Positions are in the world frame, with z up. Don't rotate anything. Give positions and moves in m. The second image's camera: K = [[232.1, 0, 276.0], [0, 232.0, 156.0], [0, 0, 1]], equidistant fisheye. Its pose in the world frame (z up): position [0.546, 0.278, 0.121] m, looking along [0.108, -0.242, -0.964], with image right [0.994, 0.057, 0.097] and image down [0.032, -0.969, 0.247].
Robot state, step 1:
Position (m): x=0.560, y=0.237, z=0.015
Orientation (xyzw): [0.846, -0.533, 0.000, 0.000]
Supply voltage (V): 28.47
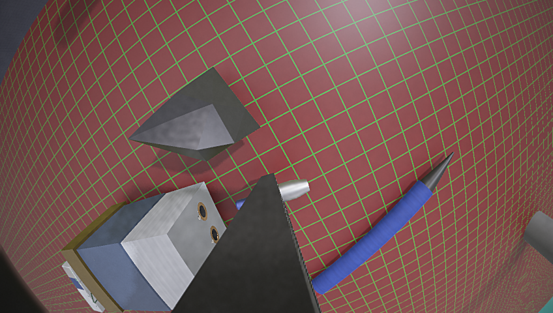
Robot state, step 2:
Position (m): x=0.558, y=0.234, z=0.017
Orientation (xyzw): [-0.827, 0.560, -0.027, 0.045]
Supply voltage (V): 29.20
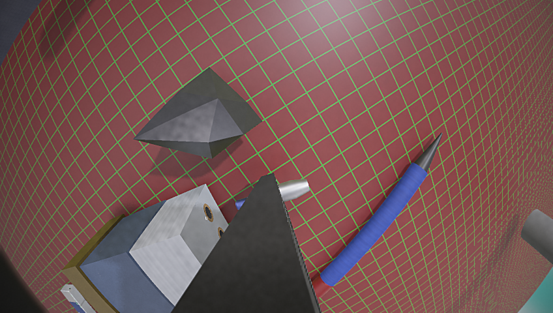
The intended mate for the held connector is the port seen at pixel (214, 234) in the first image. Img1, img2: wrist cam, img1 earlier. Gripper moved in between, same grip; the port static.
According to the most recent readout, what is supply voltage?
29.20 V

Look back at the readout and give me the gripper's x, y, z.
x=0.558, y=0.234, z=0.017

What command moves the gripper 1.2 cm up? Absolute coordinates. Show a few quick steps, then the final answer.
Now at x=0.558, y=0.234, z=0.017
Move by x=0.000, y=0.000, z=0.012
x: 0.558 + 0.000 = 0.558
y: 0.234 + 0.000 = 0.234
z: 0.017 + 0.012 = 0.029
Answer: x=0.558, y=0.234, z=0.029

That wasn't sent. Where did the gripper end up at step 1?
x=0.560, y=0.237, z=0.015
